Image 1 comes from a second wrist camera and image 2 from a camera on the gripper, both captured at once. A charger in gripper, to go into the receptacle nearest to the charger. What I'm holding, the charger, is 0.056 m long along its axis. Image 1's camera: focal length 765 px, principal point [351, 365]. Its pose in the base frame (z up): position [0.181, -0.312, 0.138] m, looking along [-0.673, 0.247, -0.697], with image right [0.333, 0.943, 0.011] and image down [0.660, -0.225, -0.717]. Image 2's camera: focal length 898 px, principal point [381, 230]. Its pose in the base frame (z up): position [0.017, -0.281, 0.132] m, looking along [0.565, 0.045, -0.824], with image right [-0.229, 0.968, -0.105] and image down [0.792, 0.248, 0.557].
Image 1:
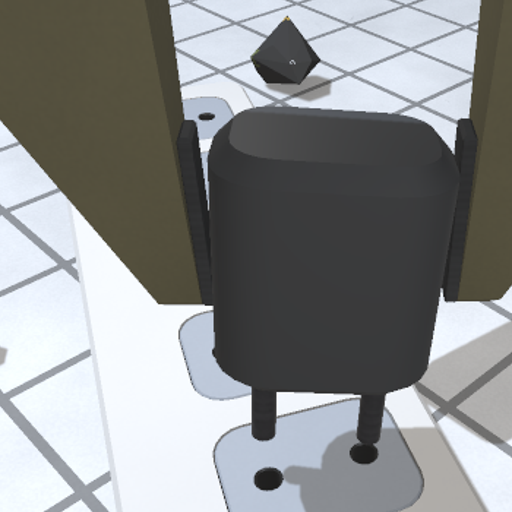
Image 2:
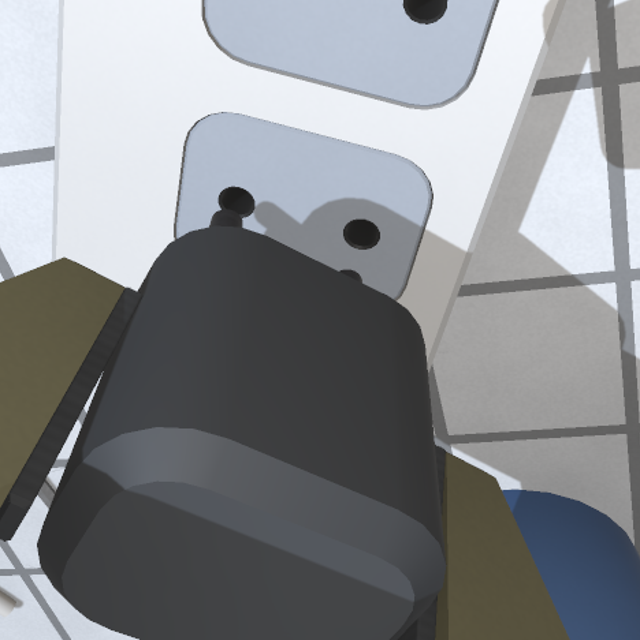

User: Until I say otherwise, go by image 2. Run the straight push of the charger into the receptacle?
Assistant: No. Tilt the charger's back end 5.4° left and 5.8° away from the camera, pivoting on its leading end. Roll it 17.8° counterclockwise, as seen from its back end. Then guide it straight in.
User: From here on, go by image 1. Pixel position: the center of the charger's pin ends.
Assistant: [316, 436]
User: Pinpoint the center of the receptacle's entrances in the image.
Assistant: [317, 465]
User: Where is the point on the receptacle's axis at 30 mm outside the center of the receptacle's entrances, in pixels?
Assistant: [313, 350]
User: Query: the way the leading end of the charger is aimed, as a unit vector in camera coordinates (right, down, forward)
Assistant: [-0.08, 0.79, 0.60]
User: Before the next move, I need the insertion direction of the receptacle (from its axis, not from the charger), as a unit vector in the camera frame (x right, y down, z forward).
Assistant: [-0.01, 0.72, 0.70]
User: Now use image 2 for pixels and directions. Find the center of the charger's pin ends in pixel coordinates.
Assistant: [288, 251]
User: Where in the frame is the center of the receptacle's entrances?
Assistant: [299, 218]
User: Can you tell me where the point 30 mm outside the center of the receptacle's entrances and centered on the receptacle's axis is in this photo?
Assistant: [254, 354]
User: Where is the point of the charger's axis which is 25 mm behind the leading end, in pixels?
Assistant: [272, 363]
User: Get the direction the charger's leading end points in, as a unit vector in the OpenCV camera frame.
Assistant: [-0.02, -0.50, 0.86]
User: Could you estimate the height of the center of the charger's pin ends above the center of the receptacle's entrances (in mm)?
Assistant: 8.4
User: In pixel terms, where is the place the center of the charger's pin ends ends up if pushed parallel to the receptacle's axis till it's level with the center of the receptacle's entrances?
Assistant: [299, 218]
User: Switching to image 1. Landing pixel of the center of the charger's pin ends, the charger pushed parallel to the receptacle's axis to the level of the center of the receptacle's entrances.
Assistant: [317, 465]
